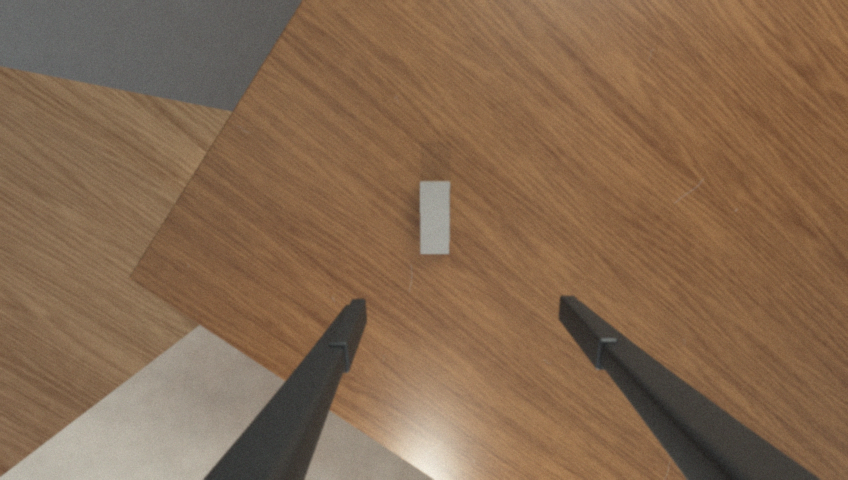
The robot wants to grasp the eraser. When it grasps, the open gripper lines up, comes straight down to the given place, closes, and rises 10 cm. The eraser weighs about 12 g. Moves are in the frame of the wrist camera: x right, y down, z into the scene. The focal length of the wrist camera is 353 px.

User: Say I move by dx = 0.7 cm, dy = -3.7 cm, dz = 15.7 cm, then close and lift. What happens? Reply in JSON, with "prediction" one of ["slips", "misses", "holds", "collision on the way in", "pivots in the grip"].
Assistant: {"prediction": "holds"}
